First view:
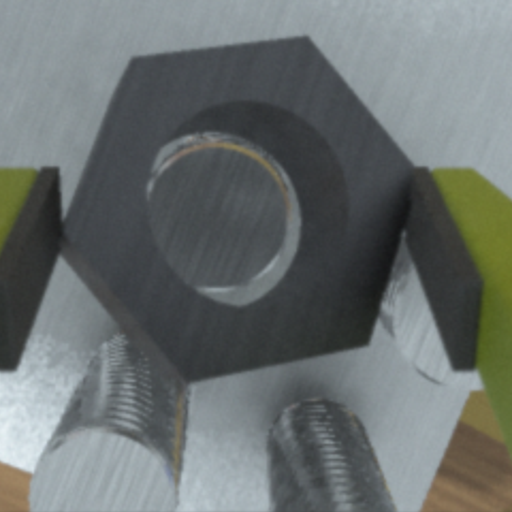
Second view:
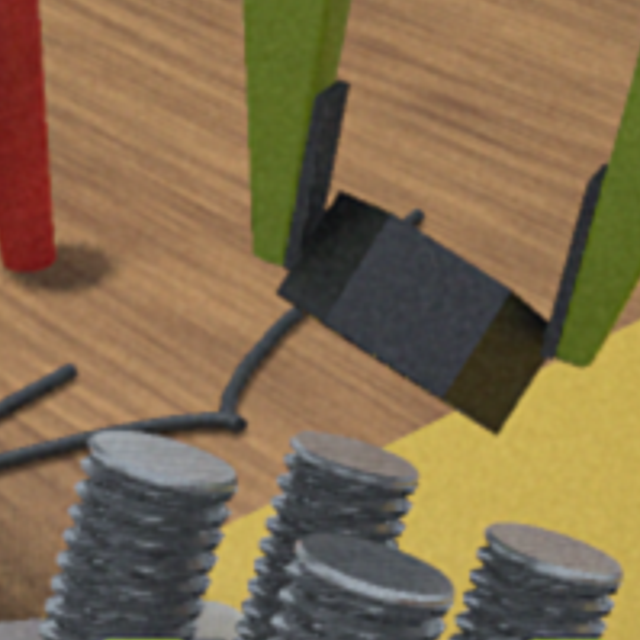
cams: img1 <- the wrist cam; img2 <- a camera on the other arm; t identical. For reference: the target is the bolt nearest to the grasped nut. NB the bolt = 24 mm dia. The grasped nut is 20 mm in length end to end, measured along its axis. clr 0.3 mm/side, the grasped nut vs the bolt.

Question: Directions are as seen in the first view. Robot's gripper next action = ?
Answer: Tilt the grasped nut's rear end 13° left and 13° toward the bottom of the picture, pivoting on its leading end. Move the grasped nut 1.7 mm toward the bottom of the picture. Then push it straight on.
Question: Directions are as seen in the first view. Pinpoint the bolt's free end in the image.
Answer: (216, 217)
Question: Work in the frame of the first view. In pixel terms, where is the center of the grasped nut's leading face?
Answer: (214, 219)
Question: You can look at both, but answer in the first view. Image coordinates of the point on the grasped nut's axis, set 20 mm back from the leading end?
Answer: (249, 202)
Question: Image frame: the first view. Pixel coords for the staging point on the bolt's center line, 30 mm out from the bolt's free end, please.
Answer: (211, 249)
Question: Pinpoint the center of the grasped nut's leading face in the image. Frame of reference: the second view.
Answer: (385, 365)
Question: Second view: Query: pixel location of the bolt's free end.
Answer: (356, 453)
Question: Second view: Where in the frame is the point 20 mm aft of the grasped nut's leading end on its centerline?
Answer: (450, 263)
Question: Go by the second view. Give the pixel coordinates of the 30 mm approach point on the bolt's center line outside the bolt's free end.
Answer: (407, 282)
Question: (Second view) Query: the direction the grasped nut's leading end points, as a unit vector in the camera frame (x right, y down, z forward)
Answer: [-0.54, 0.84, 0.10]
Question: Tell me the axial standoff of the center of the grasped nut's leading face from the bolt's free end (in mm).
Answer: 15.6 mm
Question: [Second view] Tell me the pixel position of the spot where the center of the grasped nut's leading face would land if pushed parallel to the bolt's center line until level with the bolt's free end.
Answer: (359, 452)
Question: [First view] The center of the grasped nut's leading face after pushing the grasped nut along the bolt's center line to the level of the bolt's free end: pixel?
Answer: (216, 206)
